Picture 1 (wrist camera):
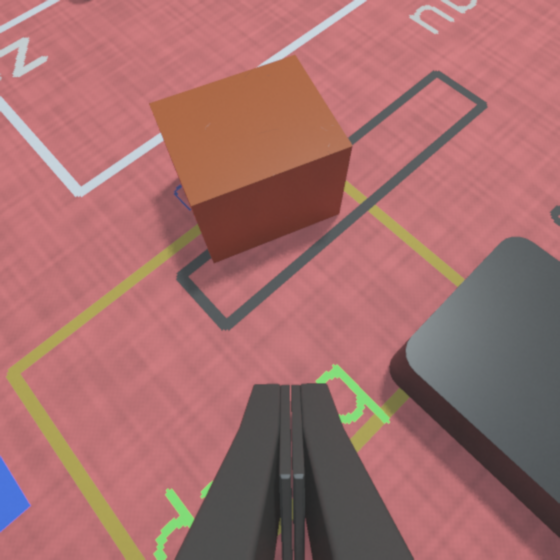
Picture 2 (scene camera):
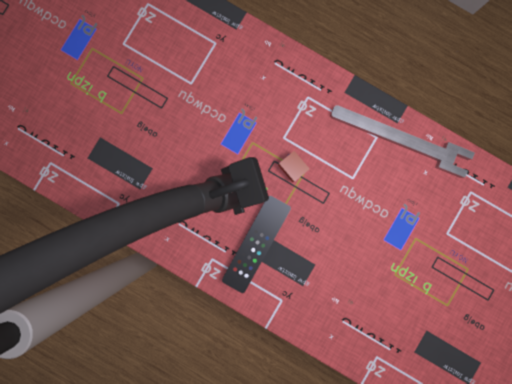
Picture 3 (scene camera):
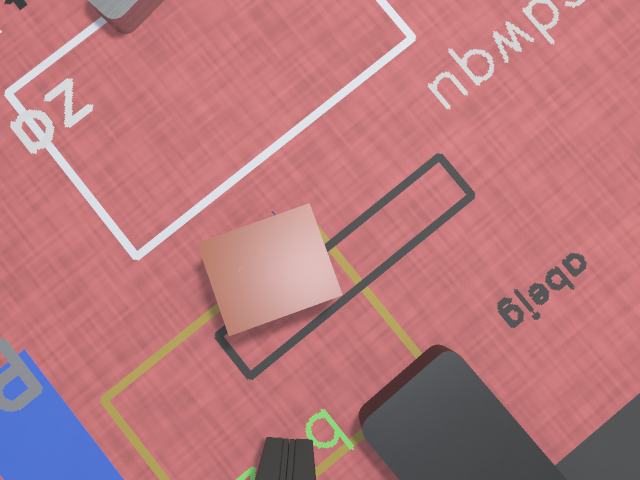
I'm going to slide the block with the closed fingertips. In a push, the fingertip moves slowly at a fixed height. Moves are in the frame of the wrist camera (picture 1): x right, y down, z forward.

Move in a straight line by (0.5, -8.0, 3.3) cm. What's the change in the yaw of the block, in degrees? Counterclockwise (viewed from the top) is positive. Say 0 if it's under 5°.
45

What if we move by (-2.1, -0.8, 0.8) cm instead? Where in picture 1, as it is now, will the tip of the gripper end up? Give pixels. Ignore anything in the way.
(213, 383)

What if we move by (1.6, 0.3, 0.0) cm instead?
(353, 434)

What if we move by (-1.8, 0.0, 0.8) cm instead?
(223, 412)

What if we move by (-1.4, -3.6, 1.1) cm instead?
(238, 281)

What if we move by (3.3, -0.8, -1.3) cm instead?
(439, 403)
